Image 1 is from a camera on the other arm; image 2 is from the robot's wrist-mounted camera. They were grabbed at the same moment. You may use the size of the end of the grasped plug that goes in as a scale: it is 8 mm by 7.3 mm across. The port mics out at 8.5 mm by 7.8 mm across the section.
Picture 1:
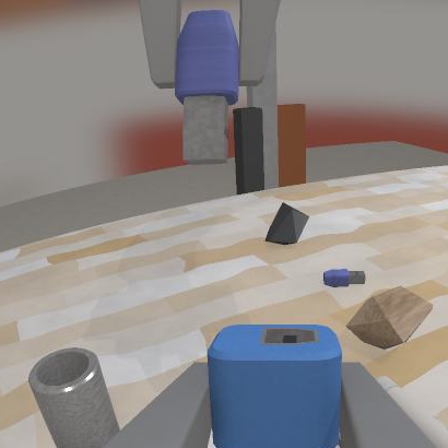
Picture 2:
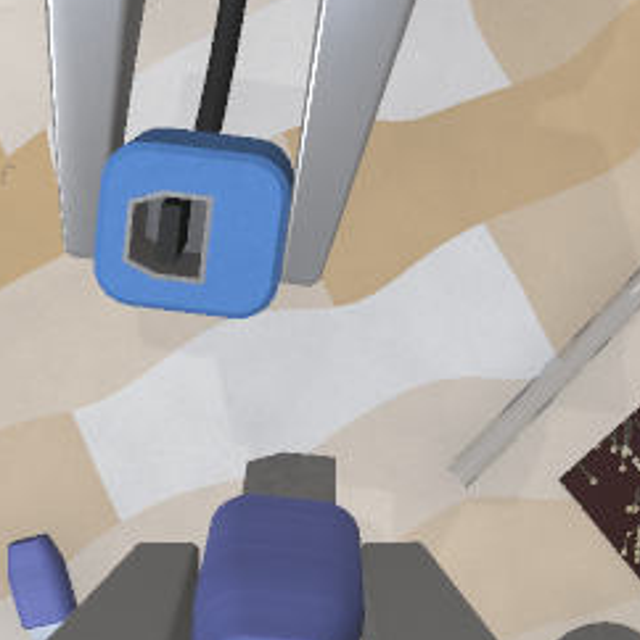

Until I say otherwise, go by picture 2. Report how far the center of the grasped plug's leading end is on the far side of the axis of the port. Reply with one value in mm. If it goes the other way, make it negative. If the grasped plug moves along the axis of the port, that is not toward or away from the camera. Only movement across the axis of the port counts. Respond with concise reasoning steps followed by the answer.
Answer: Picture 2: leading end at (287, 494), port at (167, 235)
Picture 1: leading end at (206, 162), port at (289, 335)
Let g be the gap along the axis, d the offset away from picture 2's camera, and s the offset to the right in picture 2
s ≈ 17.5 mm
In picture 2 it looks 12.7 mm out along the axis: 0.24 g + 0.92 d - 0.3 s = 12.7
In picture 1 it looks 31.9 mm out along the axis: 0.96 g + 0.27 d + 0.04 s = 31.9
Solving: g = 29.2 mm, d = 11.9 mm
Answer: 11.9

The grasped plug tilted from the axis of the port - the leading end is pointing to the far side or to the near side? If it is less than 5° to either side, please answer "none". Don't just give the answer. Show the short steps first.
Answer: Leading end at (287, 494)
20 mm back along its center line: (278, 615)
If it were straight, that would be at (280, 614)
The difference has a component of 1.6 px to the far side
At about 12.44 px/mm, that's 1.6 / 12.44 = 0.1 mm
Its tail end leans asin(0.1 / 20) = 0° that way
Answer: none

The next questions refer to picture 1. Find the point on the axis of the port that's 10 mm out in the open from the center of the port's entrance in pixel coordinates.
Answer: (289, 273)

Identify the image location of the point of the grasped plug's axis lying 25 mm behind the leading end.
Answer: (209, 37)

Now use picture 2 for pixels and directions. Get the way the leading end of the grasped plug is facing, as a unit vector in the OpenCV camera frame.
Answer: [0.01, -0.37, 0.93]

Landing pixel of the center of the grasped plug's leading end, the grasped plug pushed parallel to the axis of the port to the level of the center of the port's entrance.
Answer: (294, 384)

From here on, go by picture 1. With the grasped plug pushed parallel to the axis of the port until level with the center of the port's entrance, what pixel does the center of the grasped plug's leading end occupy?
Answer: (209, 315)

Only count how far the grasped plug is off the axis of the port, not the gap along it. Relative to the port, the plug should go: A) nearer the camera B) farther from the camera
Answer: A

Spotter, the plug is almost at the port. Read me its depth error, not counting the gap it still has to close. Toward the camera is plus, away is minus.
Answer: -16.2 mm
